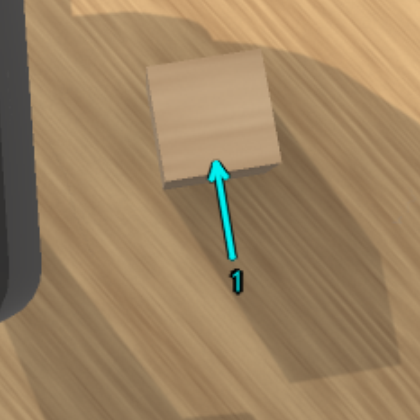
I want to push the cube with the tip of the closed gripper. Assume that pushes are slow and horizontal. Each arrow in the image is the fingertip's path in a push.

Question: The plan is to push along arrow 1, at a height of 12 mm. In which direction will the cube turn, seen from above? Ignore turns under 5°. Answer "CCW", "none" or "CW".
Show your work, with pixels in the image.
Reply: The push goes from [232, 257] to [216, 163].
In the image, it goes mostly up.
The center of mass is at [209, 123].
The push's line passes through the center of mass.
Pushing up, through the center of mass, slides it with almost no turn.
Answer: none
